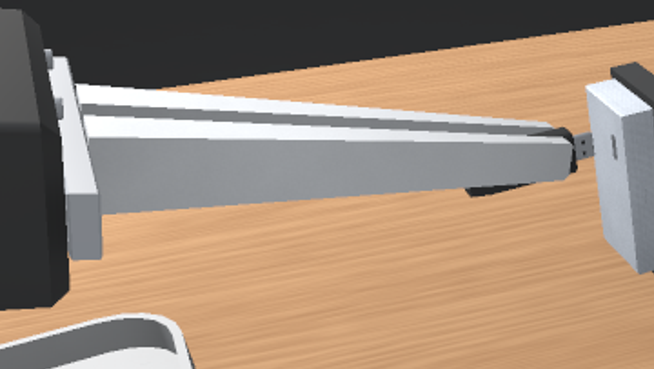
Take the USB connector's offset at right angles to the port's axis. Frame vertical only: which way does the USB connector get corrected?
Toward the bottom

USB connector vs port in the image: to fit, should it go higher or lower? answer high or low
low

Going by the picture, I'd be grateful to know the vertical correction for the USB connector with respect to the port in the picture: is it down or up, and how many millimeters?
Down, 2.8 mm

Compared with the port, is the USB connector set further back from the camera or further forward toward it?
Further back

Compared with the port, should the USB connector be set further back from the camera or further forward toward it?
Further forward
